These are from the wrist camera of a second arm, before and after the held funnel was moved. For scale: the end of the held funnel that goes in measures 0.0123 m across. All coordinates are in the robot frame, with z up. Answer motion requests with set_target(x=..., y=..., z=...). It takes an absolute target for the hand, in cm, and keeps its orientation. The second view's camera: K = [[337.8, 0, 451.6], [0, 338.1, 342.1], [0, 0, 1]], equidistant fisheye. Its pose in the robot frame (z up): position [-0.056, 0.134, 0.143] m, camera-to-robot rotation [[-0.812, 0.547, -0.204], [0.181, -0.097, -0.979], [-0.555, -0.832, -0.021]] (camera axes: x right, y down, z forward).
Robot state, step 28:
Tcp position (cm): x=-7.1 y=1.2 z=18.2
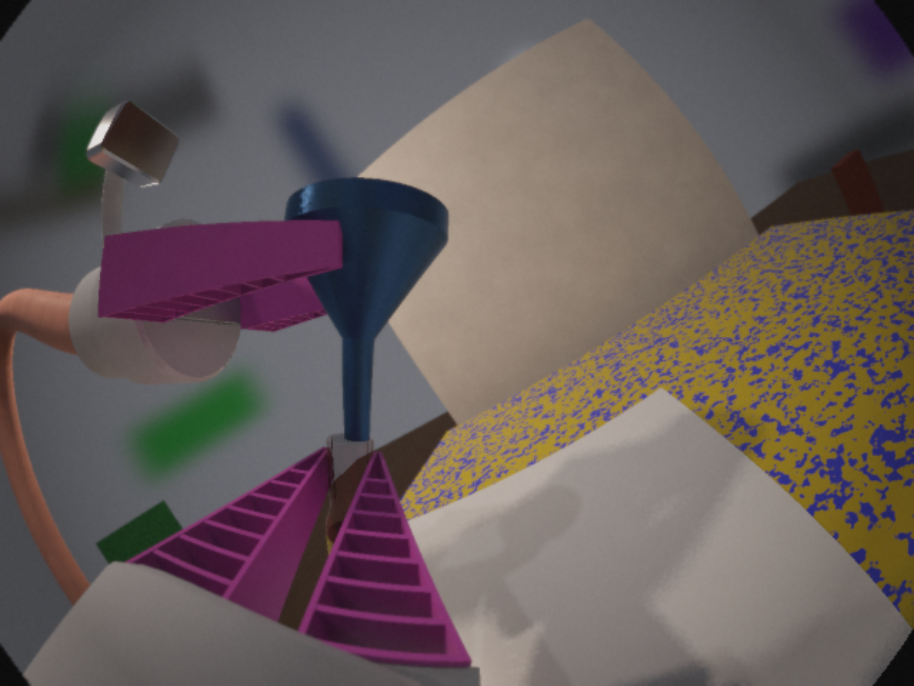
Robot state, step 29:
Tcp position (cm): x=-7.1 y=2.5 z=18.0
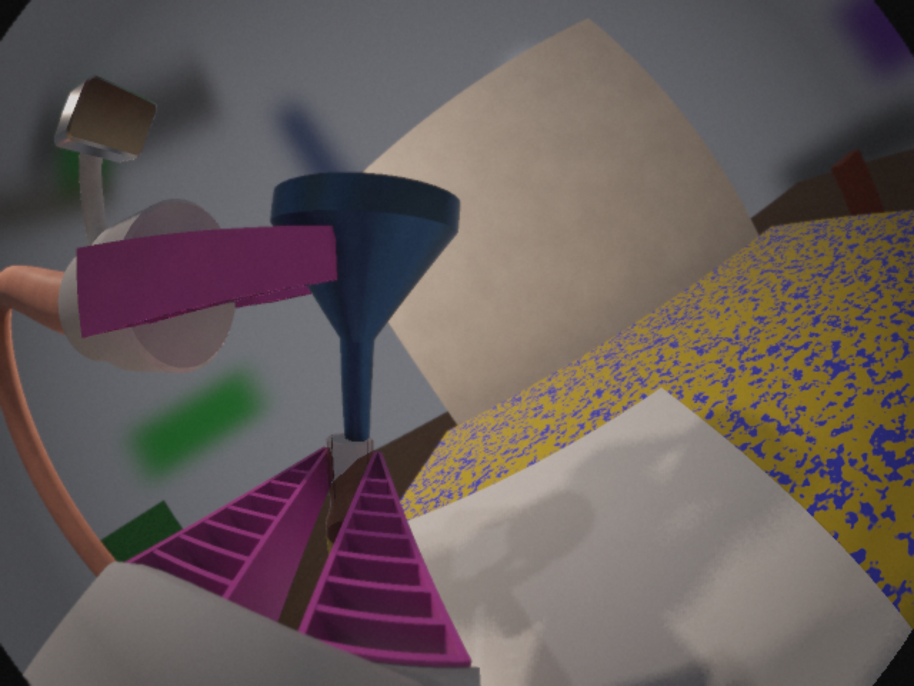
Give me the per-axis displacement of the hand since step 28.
x=0.0 y=1.3 z=-0.2
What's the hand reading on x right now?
-7.1 cm
